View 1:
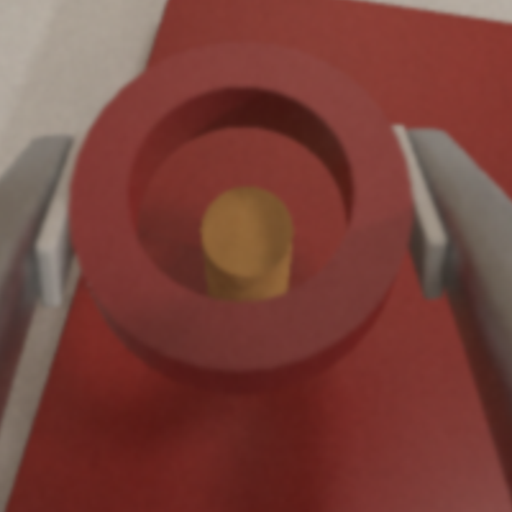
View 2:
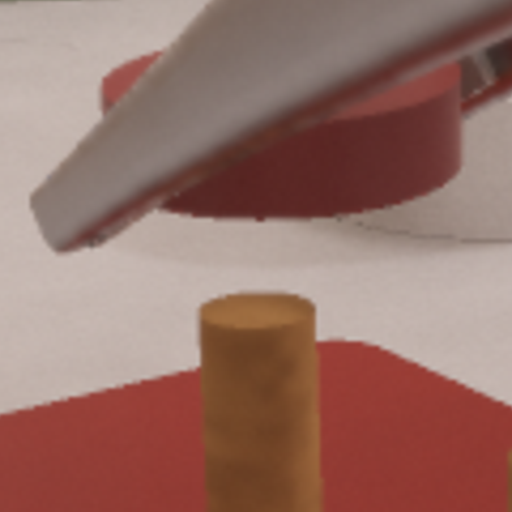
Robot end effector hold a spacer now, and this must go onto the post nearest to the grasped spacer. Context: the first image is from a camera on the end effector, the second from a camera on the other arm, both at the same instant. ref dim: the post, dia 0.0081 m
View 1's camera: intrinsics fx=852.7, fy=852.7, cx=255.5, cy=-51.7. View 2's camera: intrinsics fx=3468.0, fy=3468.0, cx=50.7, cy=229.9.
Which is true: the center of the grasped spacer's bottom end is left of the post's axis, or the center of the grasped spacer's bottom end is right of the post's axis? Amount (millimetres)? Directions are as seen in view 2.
2.2 mm right

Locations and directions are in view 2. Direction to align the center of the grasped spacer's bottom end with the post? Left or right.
left

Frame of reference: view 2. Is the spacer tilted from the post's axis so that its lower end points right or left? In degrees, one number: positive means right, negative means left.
0

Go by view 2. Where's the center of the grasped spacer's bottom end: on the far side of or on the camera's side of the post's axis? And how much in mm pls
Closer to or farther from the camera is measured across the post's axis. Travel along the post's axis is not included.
2.9 mm to the camera's side

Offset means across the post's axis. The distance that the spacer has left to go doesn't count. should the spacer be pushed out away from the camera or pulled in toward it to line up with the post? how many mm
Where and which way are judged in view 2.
pushed out away from the camera, 2.9 mm
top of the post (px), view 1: (247, 229)
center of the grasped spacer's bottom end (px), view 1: (241, 221)
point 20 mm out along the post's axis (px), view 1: (246, 118)
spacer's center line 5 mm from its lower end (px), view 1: (241, 193)
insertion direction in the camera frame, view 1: [-0.01, 0.64, 0.77]
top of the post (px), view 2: (256, 309)
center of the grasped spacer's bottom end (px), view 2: (283, 170)
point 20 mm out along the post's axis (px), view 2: (245, 27)
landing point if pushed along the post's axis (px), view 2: (289, 321)
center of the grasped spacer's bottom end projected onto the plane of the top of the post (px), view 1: (242, 271)
